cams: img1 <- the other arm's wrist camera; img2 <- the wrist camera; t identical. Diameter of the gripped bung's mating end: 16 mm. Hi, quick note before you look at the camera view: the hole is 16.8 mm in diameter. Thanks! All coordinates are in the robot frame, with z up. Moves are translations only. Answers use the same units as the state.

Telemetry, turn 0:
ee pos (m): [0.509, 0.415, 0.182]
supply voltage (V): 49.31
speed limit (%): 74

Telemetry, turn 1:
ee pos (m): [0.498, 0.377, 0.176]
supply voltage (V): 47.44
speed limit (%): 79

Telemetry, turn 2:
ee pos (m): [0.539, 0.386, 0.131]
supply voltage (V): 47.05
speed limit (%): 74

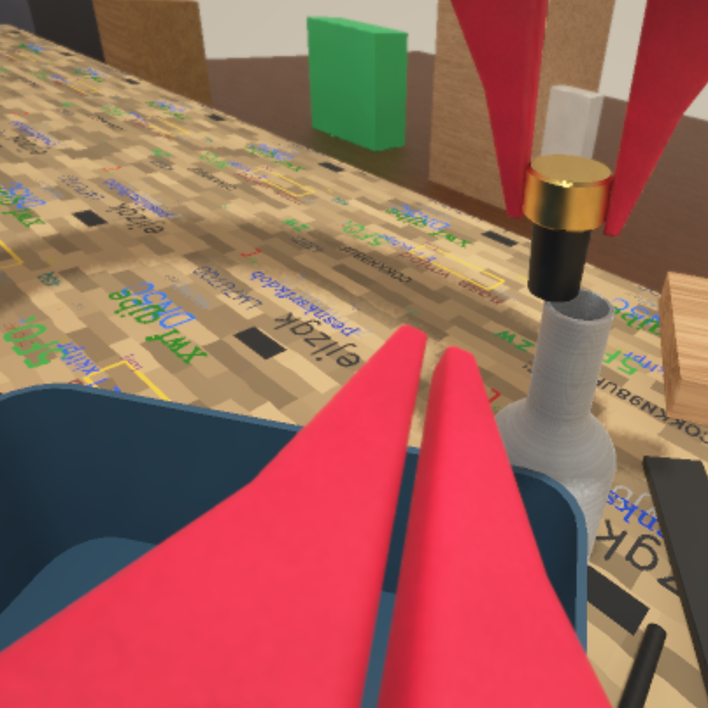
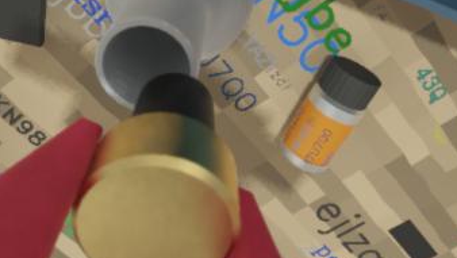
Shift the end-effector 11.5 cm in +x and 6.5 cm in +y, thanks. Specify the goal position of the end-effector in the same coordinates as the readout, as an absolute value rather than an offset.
[0.654, 0.451, 0.131]
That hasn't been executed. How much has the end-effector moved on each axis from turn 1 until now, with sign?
[0.041, 0.009, -0.045]
